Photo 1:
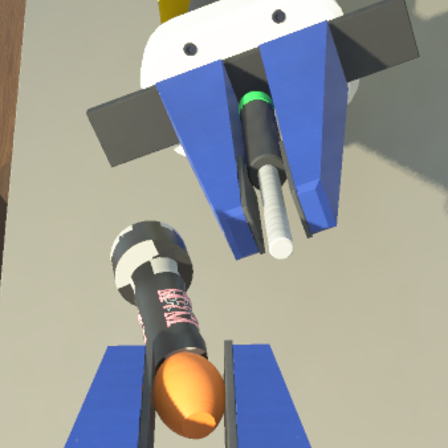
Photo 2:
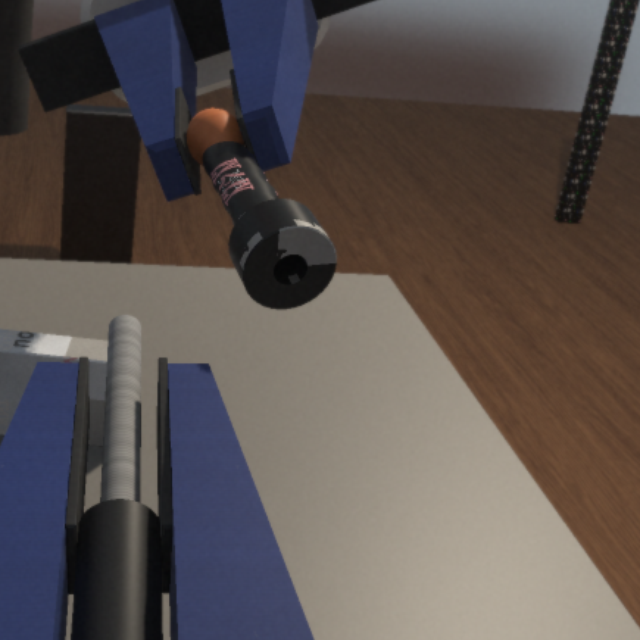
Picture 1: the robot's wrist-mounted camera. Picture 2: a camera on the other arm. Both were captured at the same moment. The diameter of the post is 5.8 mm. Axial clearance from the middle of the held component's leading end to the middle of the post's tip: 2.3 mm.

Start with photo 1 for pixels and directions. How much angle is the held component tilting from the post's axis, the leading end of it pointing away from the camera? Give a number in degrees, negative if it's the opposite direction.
1

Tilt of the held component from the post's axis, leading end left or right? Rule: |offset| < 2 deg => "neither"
Left

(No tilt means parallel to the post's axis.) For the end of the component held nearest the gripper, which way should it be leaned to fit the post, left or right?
left

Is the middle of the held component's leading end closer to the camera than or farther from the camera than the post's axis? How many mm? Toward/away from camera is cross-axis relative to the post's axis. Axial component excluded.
Closer, 1 mm

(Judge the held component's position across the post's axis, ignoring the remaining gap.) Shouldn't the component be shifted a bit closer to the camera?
No

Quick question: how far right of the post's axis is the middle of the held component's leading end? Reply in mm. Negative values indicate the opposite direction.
-31

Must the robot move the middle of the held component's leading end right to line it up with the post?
Yes
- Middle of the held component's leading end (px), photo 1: (148, 254)
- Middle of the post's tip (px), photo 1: (281, 249)
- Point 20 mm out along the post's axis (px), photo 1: (289, 292)
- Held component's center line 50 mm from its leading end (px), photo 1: (184, 375)
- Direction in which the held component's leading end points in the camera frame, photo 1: [-0.24, -0.45, 0.86]
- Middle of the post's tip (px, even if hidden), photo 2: (125, 326)
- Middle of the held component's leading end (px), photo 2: (290, 269)
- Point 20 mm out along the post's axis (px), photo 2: (126, 264)
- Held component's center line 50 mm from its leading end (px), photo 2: (221, 150)
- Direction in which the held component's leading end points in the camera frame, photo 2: [0.20, 0.51, -0.83]
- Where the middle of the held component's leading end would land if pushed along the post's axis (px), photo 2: (292, 276)
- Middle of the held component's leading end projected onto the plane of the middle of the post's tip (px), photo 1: (148, 249)

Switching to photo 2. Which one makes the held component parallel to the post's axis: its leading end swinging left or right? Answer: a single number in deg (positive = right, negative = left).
-10
